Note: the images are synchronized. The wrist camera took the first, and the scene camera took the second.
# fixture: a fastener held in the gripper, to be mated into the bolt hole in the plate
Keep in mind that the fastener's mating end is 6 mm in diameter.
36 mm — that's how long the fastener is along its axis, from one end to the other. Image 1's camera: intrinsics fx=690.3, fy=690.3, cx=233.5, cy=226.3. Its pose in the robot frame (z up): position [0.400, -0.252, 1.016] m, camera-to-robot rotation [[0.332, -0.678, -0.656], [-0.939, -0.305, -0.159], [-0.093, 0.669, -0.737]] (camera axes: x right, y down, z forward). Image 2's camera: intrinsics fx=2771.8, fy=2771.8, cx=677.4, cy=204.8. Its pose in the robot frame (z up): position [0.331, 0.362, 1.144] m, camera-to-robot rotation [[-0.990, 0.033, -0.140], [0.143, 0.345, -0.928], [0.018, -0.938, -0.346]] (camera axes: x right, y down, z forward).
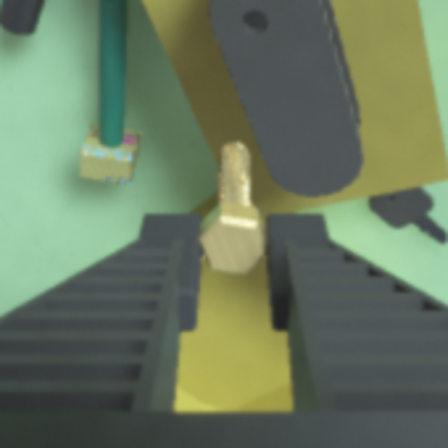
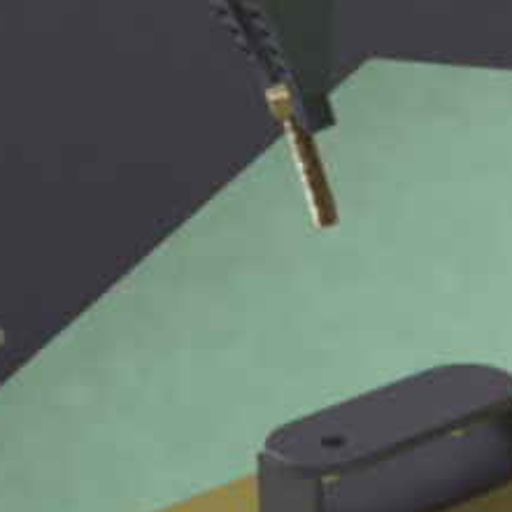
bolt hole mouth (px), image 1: (254, 22)
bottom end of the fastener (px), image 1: (233, 156)
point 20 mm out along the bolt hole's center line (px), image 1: (248, 60)
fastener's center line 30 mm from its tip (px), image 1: (233, 229)
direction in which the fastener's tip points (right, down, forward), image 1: [0.00, -0.48, 0.88]
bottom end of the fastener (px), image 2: (328, 223)
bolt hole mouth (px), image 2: (334, 442)
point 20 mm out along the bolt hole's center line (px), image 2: (332, 368)
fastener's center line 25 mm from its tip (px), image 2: (299, 128)
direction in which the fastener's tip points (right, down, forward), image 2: [0.23, 0.90, 0.37]
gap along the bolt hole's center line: 58.1 mm
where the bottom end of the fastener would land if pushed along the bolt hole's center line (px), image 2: (334, 442)
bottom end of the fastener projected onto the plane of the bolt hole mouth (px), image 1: (254, 22)

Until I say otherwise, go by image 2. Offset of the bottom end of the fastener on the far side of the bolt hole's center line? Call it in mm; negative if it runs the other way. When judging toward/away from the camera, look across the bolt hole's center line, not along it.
0.0

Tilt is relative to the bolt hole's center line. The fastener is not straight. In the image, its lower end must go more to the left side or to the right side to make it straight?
left

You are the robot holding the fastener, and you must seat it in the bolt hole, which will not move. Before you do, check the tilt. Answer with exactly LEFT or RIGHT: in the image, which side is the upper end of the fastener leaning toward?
LEFT
